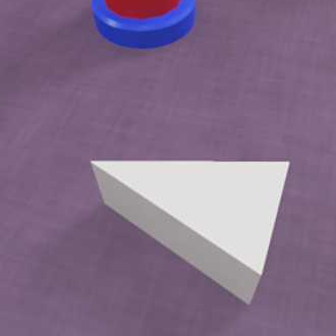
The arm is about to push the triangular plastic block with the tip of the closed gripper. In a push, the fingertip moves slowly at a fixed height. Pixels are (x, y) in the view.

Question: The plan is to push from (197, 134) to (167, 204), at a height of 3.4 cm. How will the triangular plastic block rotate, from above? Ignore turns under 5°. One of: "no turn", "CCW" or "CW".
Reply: CCW
